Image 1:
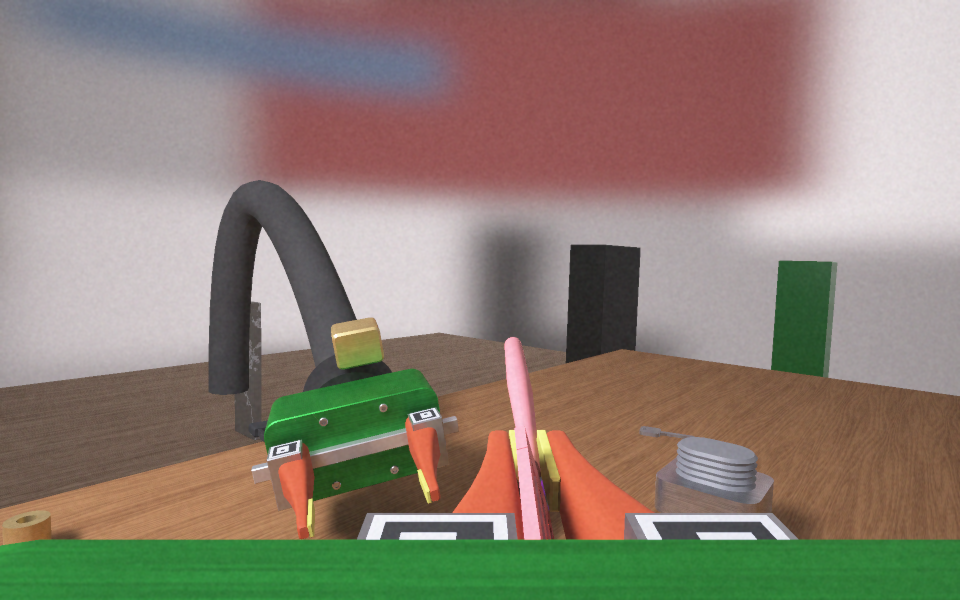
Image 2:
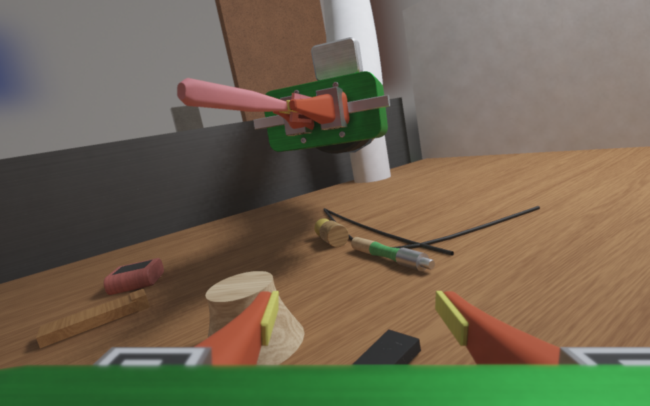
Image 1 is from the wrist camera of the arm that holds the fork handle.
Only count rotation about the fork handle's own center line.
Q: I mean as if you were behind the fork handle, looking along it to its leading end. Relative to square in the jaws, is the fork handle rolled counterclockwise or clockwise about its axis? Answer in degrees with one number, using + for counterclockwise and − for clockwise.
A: 15.9
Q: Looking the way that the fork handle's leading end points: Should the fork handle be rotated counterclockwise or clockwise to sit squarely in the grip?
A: Clockwise
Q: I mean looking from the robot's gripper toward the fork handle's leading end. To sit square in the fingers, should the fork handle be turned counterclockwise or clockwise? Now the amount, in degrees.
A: Clockwise, 15.9°
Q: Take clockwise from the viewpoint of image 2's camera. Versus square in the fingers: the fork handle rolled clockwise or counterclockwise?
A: Clockwise
